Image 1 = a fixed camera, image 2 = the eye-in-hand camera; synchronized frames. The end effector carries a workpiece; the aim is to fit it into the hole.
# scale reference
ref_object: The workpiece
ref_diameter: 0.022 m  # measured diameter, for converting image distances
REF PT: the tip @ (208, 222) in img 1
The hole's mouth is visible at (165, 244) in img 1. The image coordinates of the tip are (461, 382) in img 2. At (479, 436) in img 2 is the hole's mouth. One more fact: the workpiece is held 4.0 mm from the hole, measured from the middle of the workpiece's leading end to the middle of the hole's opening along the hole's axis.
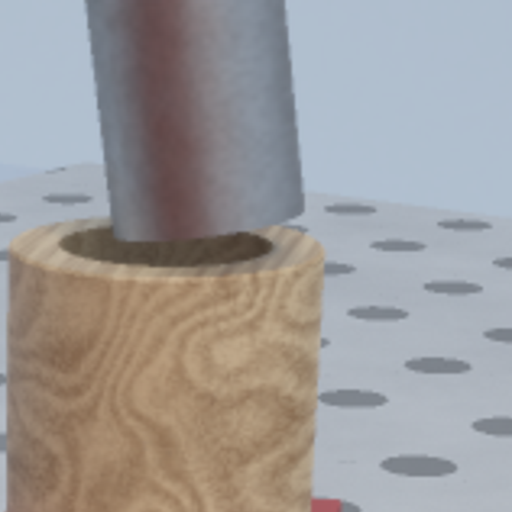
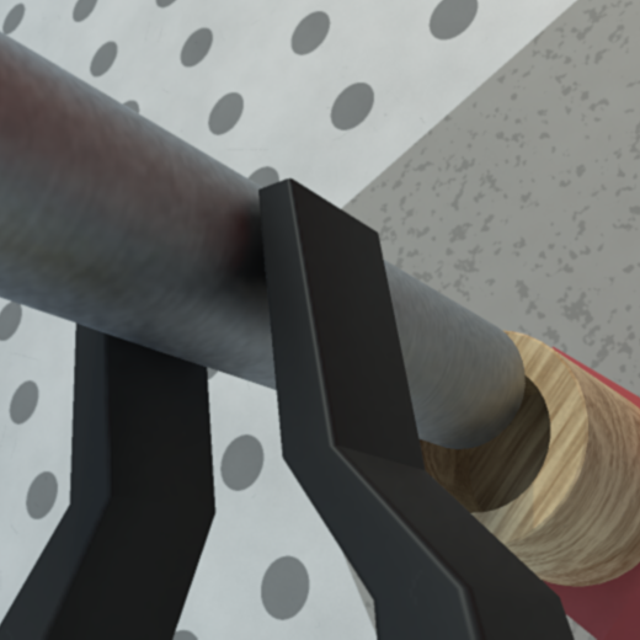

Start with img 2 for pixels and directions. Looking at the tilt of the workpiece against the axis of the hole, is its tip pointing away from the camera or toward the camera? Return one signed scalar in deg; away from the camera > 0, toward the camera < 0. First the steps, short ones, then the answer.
Tip at (461, 382)
50 mm back along its center line: (300, 308)
If it were straight, that would be at (269, 275)
The difference has a component of 39.2 px toward the camera
At about 5.33 px/mm, that's 39.2 / 5.33 = 7.4 mm
Its back end leans asin(7.4 / 50) = 9° that way, so its tip points away from the camera
=> +9

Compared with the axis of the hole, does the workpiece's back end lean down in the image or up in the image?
down

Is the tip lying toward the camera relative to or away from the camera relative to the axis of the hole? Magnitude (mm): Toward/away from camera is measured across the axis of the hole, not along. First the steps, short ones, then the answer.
Img 2: tip at (461, 382), hole at (479, 436)
Img 1: tip at (208, 222), hole at (165, 244)
Let g be the gap along the axis, d the offset away from img 2's camera, and s the offset downward in img 2
s ≈ -6.4 mm
In img 2 it looks 6.4 mm out along the axis: 0.54 g + 0.84 d + 0.03 s = 6.4
In img 1 it looks 2.5 mm out along the axis: 0.98 g - 0.01 d + 0.2 s = 2.5
Solving: g = 3.9 mm, d = 5.3 mm
=> away, 5.3 mm
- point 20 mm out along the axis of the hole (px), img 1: (171, 71)
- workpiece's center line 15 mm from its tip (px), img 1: (194, 89)
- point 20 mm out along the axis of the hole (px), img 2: (413, 403)
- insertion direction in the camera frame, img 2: [0.65, 0.35, 0.68]
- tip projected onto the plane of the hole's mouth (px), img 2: (473, 389)
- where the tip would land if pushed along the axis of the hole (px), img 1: (207, 257)
